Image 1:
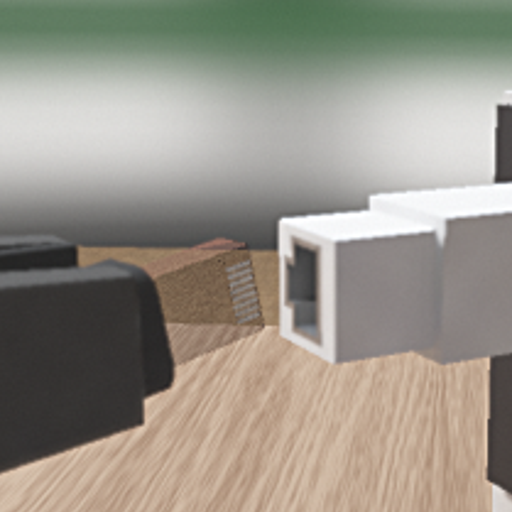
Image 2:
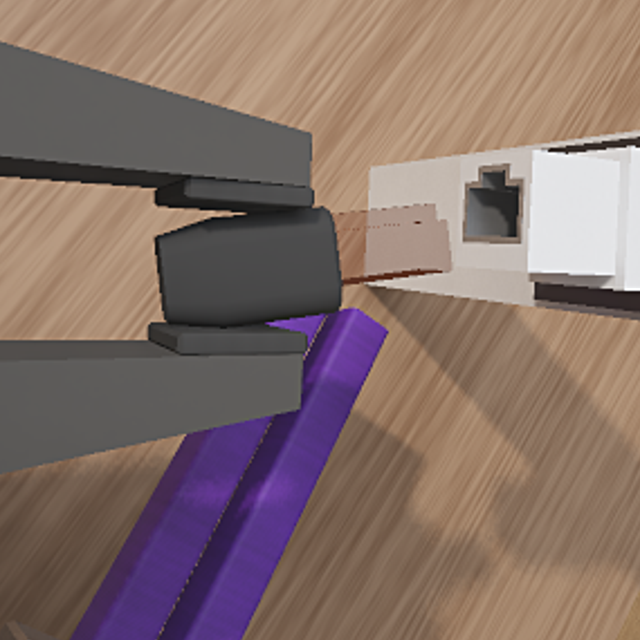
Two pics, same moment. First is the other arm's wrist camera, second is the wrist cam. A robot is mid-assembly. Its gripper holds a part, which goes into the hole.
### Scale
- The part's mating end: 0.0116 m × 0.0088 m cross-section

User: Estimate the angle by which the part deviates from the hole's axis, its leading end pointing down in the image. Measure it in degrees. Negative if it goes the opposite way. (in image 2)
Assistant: -10
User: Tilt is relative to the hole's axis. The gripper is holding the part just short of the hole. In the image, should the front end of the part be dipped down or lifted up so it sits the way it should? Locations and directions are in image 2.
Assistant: down
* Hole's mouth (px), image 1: [306, 289]
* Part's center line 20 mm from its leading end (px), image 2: [285, 263]
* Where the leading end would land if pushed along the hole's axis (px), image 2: [504, 249]
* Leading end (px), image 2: [433, 245]
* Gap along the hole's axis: 11.8 mm
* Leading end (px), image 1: [243, 283]
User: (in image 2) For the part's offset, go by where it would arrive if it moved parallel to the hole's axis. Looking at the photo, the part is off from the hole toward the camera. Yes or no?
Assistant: Yes
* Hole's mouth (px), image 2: [492, 211]
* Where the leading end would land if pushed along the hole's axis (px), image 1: [324, 273]
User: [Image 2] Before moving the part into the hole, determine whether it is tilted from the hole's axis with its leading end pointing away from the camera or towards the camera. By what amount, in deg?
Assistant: 10° towards
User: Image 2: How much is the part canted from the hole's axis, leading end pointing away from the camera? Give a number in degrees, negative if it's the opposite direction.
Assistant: -10
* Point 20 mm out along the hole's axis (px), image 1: [168, 307]
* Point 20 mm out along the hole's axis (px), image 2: [369, 201]
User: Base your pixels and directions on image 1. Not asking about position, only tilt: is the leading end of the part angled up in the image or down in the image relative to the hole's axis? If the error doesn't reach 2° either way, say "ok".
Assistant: Up
